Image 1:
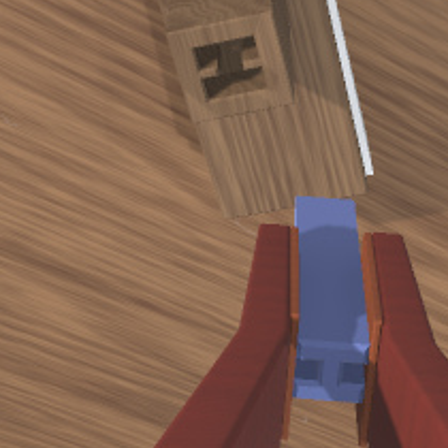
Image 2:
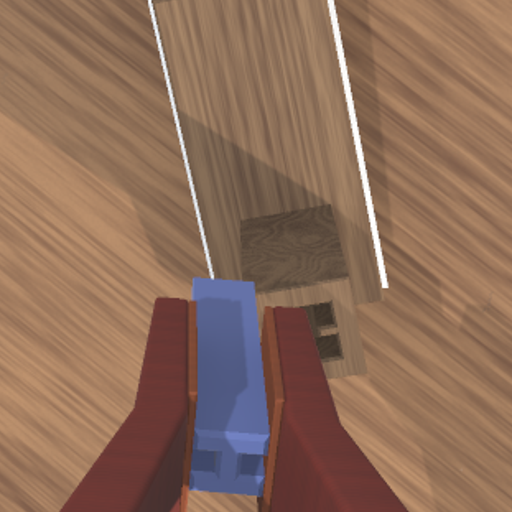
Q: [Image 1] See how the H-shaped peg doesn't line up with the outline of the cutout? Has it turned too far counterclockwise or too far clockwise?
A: clockwise

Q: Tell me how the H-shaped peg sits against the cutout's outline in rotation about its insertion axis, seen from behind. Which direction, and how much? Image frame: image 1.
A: Clockwise, 17 degrees

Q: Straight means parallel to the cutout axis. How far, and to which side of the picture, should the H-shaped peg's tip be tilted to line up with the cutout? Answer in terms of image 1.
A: 2° to the left

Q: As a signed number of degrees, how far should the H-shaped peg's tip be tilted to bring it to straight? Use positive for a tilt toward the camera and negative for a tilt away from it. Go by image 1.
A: +6°

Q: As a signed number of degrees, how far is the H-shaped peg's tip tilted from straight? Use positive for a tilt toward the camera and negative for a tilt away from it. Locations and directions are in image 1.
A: -6°

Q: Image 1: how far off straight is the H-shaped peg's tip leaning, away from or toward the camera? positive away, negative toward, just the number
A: +6°

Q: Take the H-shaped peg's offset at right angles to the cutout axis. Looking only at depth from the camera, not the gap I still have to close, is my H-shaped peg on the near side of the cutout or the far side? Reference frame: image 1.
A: It's on the far side.

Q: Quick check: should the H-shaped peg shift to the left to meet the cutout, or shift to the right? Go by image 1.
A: It should shift to the left.

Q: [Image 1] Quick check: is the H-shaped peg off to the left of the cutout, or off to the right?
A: It's off to the right.

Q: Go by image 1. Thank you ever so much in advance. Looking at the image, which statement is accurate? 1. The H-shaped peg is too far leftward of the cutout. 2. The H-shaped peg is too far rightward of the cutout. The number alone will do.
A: 2
